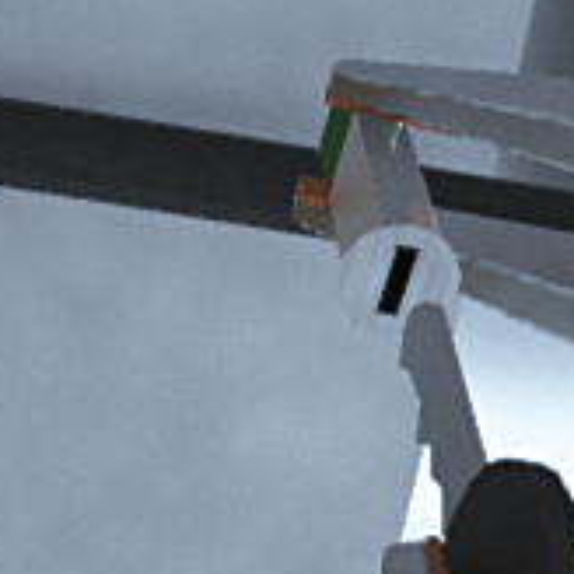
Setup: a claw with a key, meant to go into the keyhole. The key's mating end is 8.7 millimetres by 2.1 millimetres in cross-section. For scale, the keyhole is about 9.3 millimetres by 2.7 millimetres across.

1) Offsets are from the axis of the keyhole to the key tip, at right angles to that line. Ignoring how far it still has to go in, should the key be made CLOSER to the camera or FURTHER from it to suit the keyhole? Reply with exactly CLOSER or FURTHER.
FURTHER
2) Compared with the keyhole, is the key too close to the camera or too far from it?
Too close
